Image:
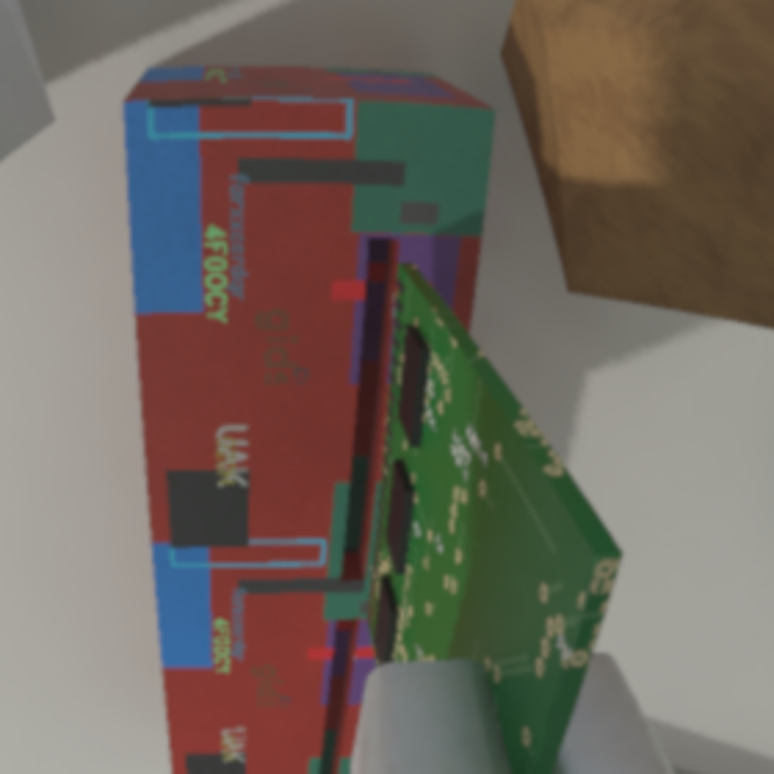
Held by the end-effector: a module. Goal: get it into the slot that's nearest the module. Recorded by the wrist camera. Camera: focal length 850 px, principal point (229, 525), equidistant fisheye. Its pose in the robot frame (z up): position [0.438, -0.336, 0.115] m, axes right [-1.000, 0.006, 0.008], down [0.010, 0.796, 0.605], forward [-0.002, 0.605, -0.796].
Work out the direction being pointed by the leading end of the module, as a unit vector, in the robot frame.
[0.00, 0.09, -1.00]

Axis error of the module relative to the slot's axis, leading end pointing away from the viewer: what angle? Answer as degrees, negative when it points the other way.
5

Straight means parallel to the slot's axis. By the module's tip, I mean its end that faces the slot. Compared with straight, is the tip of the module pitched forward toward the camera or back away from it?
The tip is pitched back away from the camera.

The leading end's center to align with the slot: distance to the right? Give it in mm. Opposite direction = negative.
-1

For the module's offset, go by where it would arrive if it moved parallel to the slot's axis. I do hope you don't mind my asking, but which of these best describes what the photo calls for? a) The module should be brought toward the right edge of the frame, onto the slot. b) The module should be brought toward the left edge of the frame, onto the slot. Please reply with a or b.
b

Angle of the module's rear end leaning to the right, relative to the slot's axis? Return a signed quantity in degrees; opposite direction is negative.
1

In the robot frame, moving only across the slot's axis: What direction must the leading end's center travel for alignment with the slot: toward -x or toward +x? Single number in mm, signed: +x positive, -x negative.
2

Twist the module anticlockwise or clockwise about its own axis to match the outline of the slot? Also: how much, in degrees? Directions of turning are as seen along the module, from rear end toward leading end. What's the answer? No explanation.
0 deg
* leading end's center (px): (389, 459)
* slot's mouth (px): (368, 429)
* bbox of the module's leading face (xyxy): [366, 265, 413, 615]
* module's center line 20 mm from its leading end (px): (425, 560)
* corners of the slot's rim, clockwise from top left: (368, 237), (400, 238), (364, 580), (339, 581)
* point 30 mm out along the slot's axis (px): (414, 602)
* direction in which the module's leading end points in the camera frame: [-0.01, -0.53, 0.85]
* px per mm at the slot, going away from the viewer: 7.2
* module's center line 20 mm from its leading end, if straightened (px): (423, 575)
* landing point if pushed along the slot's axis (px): (381, 431)
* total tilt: 5 deg
